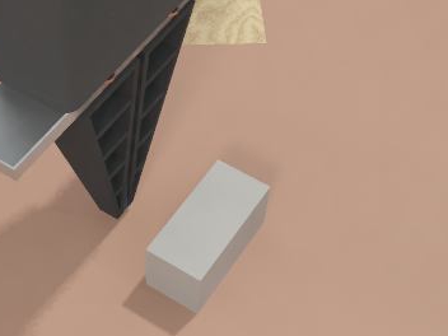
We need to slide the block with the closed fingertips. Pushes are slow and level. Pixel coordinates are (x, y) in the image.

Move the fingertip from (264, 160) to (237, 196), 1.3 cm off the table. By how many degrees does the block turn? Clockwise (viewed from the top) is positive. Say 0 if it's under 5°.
0
